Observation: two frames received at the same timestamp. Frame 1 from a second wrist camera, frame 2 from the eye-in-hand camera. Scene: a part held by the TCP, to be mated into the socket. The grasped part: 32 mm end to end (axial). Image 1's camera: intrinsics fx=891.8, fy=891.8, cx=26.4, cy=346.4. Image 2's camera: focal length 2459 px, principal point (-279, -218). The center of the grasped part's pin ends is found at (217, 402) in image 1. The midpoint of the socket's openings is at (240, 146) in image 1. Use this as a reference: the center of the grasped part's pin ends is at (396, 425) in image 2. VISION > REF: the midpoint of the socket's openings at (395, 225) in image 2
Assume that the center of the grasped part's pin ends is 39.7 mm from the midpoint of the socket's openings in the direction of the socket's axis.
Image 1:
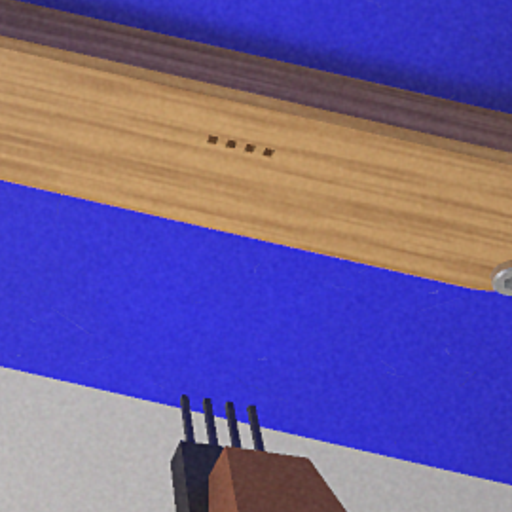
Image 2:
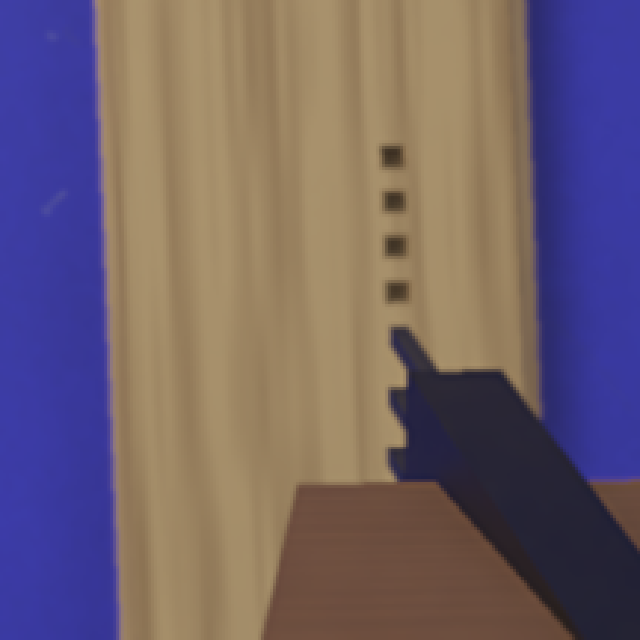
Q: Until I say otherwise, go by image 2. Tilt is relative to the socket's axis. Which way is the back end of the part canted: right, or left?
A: It's canted right.
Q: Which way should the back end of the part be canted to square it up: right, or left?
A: It should be canted left.
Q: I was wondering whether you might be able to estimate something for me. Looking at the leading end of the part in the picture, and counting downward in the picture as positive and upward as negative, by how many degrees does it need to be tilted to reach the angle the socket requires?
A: +7°
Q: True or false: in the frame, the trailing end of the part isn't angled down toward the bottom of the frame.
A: False
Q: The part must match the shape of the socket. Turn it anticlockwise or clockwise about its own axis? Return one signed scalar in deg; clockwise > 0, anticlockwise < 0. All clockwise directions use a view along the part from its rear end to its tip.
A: -2
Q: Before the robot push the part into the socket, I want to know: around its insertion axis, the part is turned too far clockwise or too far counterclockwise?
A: Too far clockwise
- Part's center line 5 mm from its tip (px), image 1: (223, 437)
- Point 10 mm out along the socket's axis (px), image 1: (238, 196)
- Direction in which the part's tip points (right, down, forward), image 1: [0.03, -0.69, 0.72]
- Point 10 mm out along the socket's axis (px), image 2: (414, 263)
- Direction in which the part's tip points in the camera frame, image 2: [0.02, -0.15, 0.99]
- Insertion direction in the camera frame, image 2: [0.17, -0.02, 0.99]
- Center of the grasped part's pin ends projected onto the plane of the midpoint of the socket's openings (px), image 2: (326, 227)
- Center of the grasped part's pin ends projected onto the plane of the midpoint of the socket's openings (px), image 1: (232, 168)
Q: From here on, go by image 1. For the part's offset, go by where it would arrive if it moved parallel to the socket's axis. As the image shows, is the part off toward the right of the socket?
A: No
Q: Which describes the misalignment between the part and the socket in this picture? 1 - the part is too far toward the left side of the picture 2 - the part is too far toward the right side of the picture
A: 1
